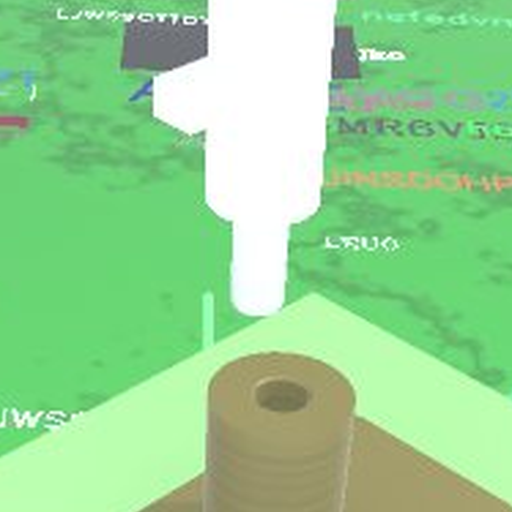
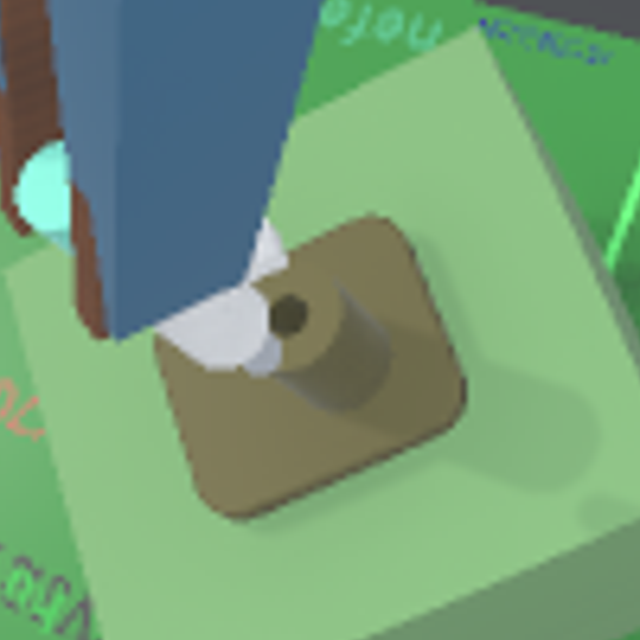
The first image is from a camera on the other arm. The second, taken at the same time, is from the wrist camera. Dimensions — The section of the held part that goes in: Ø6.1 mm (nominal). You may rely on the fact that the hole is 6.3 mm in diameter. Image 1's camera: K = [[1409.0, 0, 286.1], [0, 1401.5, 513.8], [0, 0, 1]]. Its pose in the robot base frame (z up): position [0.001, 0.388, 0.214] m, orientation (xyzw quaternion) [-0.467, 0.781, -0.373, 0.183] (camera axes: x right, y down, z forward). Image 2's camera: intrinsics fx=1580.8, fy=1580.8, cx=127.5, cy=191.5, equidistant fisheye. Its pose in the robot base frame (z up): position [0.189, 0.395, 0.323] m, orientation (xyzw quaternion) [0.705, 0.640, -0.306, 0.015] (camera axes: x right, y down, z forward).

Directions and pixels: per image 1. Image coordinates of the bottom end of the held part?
[257, 303]
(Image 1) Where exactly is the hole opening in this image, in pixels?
[281, 394]
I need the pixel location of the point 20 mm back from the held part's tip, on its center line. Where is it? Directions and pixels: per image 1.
[265, 144]
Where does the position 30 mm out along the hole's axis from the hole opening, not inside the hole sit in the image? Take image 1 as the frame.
[300, 152]
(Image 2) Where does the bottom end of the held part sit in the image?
[263, 356]
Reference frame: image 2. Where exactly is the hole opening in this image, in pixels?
[287, 315]
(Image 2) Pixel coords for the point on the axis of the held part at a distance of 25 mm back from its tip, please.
[193, 296]
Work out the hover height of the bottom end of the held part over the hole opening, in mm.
7.1
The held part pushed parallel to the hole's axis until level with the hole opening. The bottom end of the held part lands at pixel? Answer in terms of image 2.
[282, 370]
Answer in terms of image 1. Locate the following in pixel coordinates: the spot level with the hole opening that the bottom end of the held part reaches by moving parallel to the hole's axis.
[254, 354]
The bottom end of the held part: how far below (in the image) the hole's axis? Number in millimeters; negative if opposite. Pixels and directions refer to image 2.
8.3
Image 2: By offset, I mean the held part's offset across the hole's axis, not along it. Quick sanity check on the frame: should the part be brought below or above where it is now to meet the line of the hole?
Above
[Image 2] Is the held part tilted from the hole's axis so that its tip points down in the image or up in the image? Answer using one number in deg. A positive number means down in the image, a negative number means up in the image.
1
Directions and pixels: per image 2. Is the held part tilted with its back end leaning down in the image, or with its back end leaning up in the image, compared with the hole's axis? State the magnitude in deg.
1° up
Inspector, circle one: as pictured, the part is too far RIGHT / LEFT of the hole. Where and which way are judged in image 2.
Left
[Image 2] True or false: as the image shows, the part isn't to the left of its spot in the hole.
False
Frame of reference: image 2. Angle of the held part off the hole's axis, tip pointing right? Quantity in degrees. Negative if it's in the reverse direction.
-1
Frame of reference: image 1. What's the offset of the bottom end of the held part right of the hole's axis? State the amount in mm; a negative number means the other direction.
-3.5
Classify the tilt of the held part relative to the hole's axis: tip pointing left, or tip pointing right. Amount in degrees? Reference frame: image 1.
0°
